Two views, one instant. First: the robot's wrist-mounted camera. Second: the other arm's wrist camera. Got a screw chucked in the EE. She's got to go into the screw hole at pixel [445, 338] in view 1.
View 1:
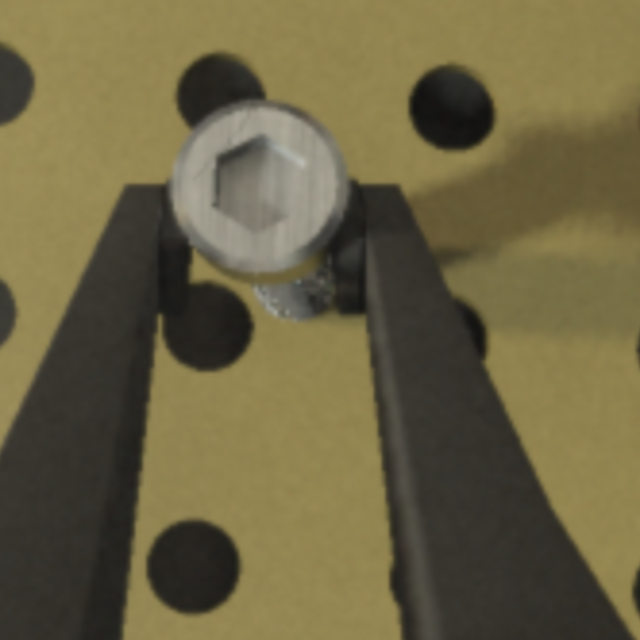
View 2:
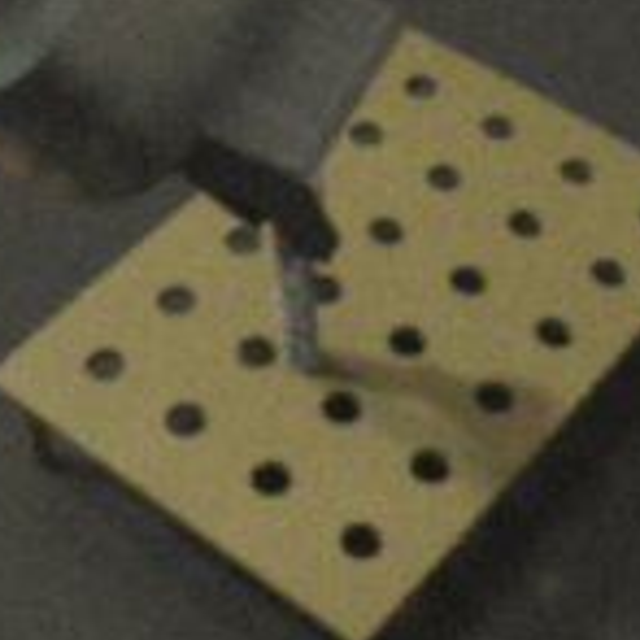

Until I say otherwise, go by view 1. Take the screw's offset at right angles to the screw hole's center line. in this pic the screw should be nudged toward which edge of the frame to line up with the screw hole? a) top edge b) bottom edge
b
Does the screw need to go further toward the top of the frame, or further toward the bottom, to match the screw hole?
Further toward the bottom
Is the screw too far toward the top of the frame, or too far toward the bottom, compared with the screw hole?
Too far toward the top
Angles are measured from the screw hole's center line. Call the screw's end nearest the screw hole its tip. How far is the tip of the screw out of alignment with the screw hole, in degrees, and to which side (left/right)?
3.7 degrees, right
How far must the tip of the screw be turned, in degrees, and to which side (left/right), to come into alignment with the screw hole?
3.7 degrees, left
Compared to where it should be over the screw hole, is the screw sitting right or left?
left
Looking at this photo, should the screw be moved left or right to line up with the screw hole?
It should be moved right.
